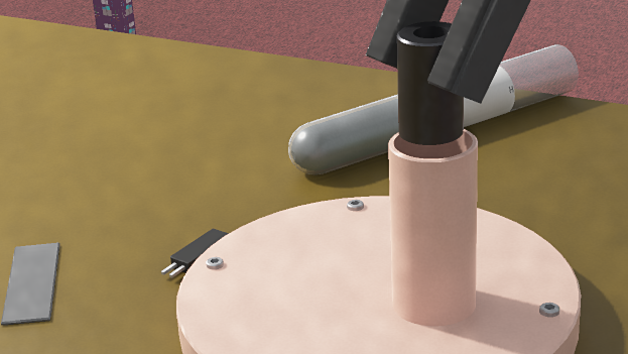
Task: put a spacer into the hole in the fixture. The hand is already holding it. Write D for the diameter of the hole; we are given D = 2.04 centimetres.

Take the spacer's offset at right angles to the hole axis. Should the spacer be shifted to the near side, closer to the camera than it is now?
Yes

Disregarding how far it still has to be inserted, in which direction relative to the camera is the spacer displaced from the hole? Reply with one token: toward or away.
away

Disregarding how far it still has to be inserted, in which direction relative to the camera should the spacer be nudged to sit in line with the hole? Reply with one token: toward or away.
toward
